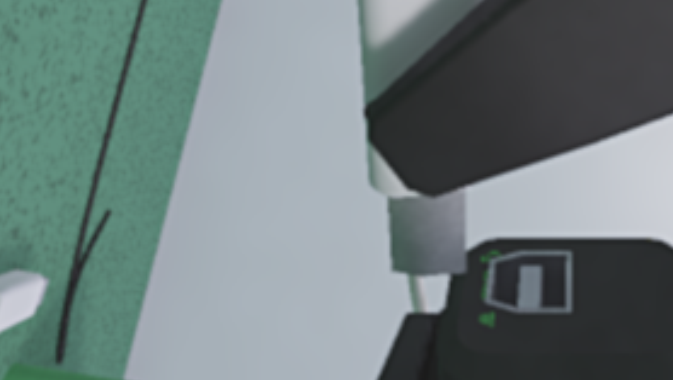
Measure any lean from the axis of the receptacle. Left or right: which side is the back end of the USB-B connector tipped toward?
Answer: Right

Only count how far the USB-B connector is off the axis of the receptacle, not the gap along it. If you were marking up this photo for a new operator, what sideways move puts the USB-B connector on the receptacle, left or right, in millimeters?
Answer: Right, 11 mm

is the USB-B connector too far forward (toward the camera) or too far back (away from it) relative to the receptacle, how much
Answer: too far forward, 1 mm

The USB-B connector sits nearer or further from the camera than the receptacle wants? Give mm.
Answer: Nearer, 1 mm.

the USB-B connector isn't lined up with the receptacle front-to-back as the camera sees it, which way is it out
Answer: forward, toward the camera

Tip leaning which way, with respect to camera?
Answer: Away from the camera.

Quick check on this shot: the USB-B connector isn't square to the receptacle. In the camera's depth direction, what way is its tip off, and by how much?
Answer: Away from the camera, 3.2°

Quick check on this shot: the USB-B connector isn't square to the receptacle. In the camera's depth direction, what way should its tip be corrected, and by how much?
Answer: Toward the camera, 3.2°

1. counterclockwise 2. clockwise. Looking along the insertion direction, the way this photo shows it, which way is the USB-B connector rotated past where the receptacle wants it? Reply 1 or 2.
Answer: 1

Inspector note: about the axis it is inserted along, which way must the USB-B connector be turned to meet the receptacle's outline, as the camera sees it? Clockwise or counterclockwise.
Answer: clockwise
